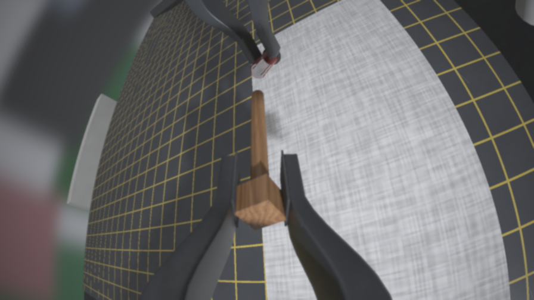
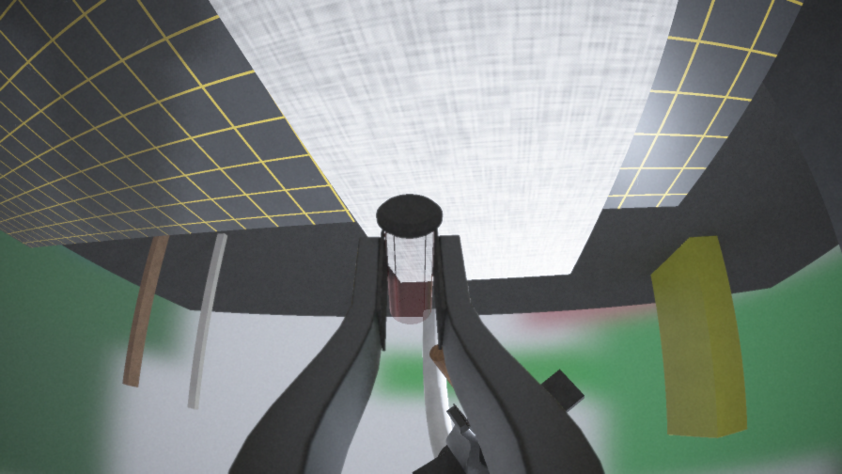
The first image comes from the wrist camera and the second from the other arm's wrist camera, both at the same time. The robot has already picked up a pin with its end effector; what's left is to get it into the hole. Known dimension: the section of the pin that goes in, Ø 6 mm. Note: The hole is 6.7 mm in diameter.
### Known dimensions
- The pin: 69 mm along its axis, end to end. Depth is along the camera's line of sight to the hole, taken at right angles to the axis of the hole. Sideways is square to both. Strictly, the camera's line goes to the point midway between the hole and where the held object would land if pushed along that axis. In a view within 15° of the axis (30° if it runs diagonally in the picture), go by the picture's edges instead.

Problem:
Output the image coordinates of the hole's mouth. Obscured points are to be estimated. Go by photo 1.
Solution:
[257, 71]

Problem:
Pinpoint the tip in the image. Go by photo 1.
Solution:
[257, 95]

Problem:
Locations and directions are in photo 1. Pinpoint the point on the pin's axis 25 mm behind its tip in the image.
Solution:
[258, 123]

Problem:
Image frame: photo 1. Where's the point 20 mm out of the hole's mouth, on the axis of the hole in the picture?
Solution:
[243, 86]

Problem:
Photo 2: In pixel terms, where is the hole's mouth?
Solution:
[410, 308]

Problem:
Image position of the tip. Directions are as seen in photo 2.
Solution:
[439, 352]

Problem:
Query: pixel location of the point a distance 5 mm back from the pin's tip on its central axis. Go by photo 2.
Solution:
[443, 359]

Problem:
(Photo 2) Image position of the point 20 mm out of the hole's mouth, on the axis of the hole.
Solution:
[411, 356]

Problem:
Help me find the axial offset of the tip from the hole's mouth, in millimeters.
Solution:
25.4 mm

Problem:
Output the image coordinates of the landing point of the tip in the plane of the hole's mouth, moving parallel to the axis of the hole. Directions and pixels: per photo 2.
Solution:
[443, 293]

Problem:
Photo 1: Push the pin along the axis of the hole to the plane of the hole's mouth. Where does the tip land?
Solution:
[273, 74]

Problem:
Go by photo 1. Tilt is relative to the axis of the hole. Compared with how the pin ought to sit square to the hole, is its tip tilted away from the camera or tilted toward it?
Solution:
Away from the camera

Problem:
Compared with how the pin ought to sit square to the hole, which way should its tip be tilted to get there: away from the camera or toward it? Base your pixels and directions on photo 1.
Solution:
Toward it

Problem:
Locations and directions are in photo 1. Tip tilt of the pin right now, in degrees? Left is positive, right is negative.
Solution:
+15.7°

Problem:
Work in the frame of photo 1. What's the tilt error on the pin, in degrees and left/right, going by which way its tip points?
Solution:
15.7° left

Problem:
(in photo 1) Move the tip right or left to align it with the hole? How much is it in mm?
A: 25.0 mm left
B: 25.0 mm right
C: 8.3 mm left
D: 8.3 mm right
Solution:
C

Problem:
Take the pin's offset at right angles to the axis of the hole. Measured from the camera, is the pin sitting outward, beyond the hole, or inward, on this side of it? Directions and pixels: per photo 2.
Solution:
Outward

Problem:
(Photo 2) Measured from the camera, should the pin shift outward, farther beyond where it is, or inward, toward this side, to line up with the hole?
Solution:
Inward
